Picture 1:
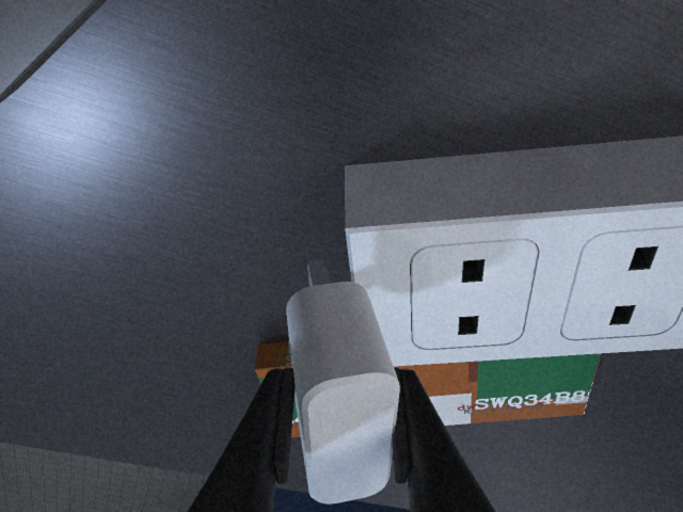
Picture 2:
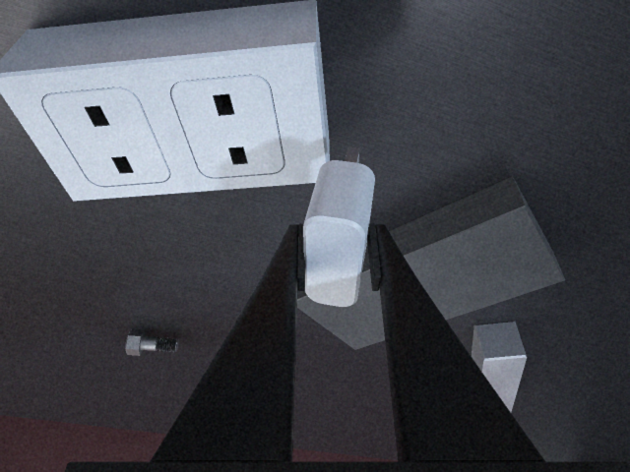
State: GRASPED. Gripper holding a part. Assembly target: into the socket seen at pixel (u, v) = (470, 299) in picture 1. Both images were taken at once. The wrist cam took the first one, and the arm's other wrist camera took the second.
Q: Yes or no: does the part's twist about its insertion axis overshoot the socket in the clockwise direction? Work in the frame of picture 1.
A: Yes
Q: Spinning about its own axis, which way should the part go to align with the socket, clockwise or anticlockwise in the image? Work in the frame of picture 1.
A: It should go anticlockwise.
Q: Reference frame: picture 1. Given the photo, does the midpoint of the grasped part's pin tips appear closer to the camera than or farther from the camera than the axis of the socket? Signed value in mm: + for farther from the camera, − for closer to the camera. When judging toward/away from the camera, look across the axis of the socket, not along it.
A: -17.6
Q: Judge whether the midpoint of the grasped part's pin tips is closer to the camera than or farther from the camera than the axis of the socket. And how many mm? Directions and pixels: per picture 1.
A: 17.6 mm closer
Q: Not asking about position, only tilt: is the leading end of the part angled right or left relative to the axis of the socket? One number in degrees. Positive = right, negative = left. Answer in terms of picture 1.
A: -11
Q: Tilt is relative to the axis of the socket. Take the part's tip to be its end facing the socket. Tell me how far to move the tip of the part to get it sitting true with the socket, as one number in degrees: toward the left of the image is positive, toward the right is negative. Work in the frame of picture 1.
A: -11°
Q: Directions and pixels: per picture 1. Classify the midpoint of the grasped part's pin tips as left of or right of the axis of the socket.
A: Left
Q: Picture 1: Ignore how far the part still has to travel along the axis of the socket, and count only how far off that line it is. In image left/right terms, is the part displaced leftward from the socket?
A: Yes
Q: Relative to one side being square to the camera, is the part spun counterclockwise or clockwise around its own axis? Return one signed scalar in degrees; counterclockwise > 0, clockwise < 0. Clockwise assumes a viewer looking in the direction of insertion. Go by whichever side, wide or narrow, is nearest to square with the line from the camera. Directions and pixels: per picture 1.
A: -8
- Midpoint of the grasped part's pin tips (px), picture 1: (317, 302)
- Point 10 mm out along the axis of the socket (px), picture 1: (477, 325)
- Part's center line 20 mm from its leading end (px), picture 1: (331, 364)
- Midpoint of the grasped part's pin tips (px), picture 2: (351, 177)
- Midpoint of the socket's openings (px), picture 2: (231, 131)
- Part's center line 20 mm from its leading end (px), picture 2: (342, 218)
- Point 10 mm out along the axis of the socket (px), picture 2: (228, 149)
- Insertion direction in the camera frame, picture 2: [0.00, -0.75, 0.66]
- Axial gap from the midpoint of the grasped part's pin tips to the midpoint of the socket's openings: 12.3 mm
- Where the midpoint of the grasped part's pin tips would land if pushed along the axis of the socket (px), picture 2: (350, 156)
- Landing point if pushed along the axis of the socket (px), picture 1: (319, 270)
